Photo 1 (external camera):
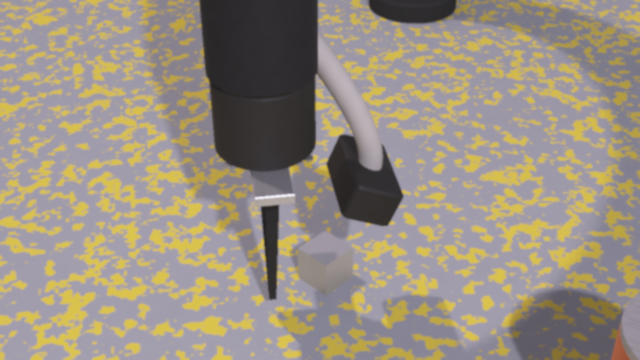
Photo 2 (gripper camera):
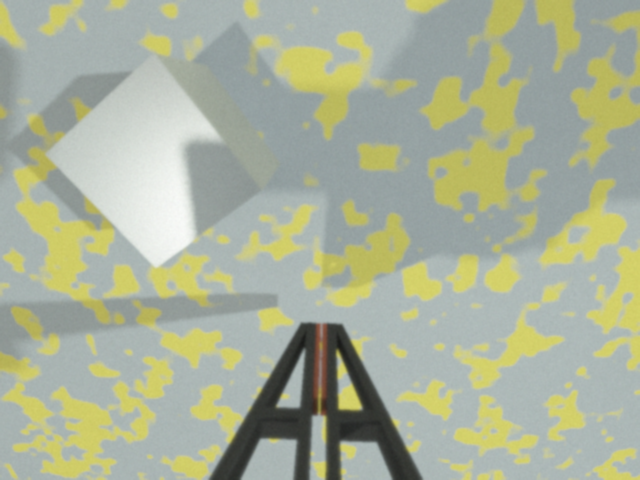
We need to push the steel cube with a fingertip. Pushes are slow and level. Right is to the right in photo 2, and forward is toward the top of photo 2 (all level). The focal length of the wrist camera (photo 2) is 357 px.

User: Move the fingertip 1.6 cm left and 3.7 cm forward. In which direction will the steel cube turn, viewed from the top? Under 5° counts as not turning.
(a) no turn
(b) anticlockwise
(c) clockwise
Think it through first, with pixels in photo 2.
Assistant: The push goes from (321, 330) to (237, 170).
In photo 2, it goes mostly up.
The center of mass is at (183, 159). Projected to the push's height, it's at (178, 162).
The push's line passes right of the center of mass.
Pushing up, right of the center of mass, turns it counterclockwise.
Answer: b

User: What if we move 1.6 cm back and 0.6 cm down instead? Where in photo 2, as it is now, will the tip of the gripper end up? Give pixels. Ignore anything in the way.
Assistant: (321, 366)
